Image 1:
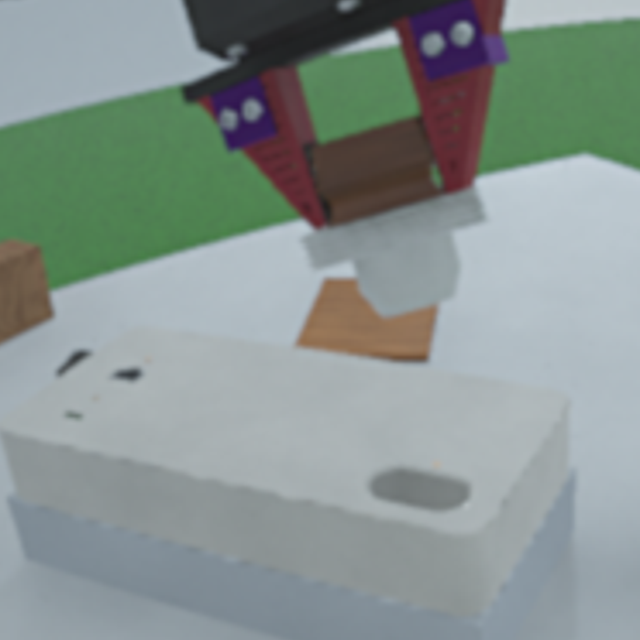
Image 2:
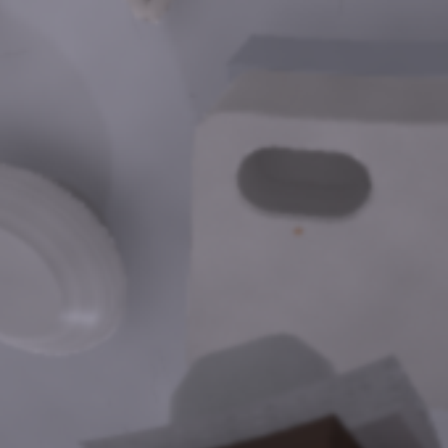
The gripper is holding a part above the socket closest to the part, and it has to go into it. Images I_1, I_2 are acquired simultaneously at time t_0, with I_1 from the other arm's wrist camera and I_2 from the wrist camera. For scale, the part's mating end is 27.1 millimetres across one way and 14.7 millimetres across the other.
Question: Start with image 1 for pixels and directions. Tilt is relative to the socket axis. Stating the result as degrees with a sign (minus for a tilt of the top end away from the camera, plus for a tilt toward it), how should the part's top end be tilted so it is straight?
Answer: +16°
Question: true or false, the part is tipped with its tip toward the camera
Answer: true
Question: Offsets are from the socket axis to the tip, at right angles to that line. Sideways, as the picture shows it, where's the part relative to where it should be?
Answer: Too far right
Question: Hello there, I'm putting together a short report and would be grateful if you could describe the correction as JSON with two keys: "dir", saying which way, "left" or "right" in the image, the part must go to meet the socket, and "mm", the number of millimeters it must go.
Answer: {"dir": "left", "mm": 2.9}
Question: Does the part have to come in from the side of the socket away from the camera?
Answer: Yes
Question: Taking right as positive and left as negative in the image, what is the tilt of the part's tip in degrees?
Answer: 13°
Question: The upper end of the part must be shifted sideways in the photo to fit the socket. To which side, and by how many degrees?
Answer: Right, 13°
